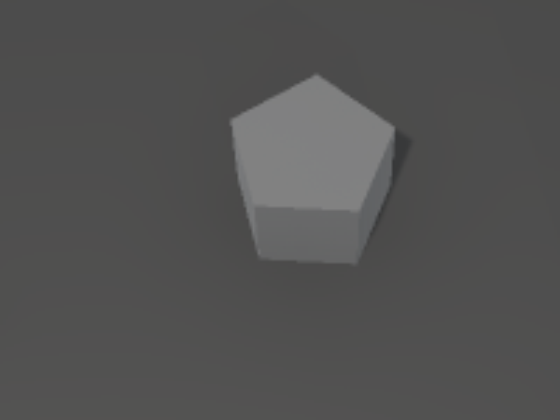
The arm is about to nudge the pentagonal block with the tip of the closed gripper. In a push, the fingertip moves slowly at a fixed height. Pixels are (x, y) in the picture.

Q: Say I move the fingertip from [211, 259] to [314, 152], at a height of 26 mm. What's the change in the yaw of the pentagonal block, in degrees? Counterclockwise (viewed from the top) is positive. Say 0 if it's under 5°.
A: 0
